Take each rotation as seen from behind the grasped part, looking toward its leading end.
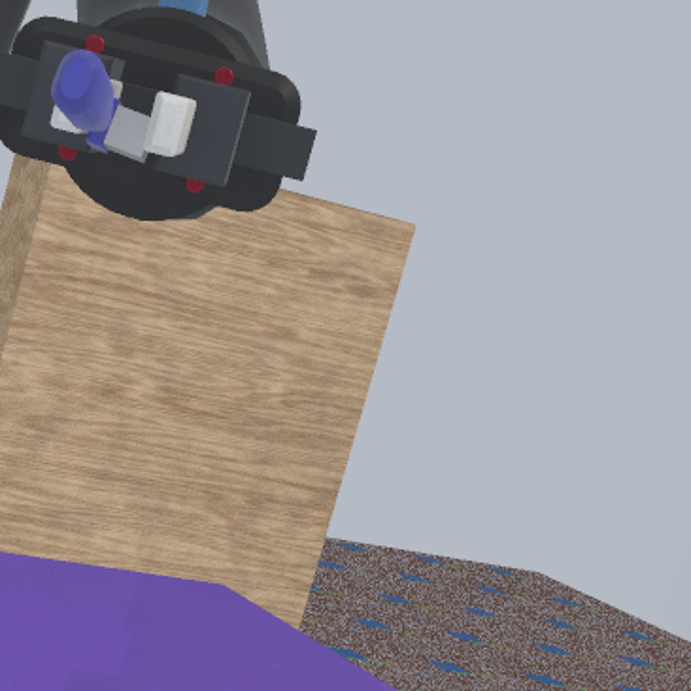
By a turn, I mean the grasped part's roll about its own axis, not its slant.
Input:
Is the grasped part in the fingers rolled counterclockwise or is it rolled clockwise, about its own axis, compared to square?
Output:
counterclockwise
